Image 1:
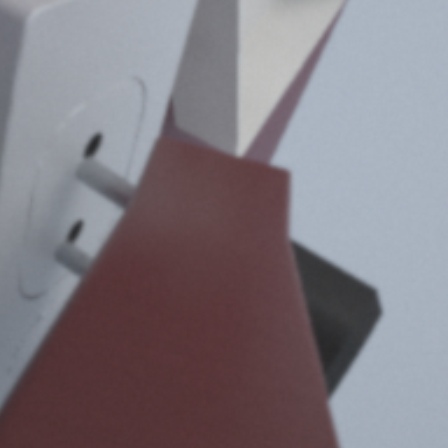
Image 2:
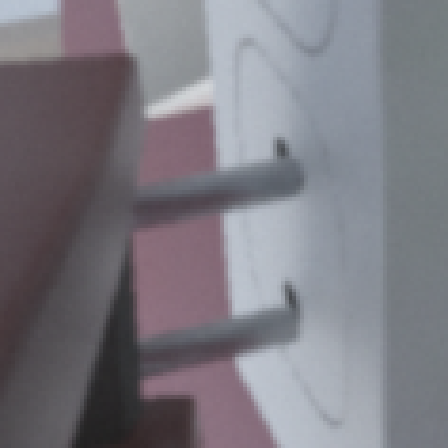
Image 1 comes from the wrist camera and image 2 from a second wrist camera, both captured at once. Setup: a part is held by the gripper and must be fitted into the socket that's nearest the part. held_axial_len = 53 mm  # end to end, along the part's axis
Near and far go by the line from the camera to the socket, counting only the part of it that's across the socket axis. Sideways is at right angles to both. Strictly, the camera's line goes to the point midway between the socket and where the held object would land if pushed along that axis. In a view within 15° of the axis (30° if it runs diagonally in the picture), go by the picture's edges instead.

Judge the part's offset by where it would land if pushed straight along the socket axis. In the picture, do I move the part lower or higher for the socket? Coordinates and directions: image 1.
Move it higher in the picture.
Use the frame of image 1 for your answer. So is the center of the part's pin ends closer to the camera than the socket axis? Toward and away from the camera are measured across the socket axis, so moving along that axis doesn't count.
yes
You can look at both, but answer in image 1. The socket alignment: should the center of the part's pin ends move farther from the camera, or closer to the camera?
farther
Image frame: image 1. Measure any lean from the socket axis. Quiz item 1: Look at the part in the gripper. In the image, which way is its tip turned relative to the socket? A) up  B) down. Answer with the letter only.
A
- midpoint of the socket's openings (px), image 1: (83, 191)
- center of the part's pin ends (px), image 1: (70, 209)
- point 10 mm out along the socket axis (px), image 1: (130, 218)
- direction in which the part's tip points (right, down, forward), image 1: [-0.85, -0.48, 0.20]
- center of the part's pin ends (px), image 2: (295, 252)
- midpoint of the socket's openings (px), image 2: (288, 235)
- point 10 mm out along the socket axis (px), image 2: (200, 257)
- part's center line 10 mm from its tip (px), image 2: (205, 272)
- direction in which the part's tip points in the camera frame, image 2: [0.93, -0.13, 0.35]
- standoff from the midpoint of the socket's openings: 0.8 mm
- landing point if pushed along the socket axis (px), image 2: (303, 250)
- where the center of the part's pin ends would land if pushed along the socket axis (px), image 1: (66, 207)
